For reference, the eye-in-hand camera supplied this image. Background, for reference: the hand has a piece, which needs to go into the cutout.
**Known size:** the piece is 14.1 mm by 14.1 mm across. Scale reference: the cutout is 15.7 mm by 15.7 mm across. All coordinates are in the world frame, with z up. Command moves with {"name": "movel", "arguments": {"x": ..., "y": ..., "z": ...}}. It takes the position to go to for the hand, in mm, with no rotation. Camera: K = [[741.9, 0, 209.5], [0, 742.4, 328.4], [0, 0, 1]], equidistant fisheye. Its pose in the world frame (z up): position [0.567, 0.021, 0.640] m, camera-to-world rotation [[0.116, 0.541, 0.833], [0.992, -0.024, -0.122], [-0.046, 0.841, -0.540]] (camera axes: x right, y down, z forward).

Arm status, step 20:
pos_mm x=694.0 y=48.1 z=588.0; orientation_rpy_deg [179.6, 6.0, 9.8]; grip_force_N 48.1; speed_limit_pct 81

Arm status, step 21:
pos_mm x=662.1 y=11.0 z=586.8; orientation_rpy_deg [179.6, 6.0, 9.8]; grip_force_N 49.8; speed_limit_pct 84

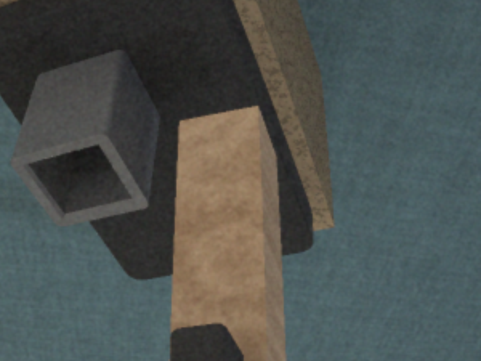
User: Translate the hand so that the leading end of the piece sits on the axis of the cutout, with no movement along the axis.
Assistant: {"name": "movel", "arguments": {"x": 672.9, "y": -19.7, "z": 586.8}}
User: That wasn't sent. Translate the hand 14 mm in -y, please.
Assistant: {"name": "movel", "arguments": {"x": 662.1, "y": -3.0, "z": 586.8}}
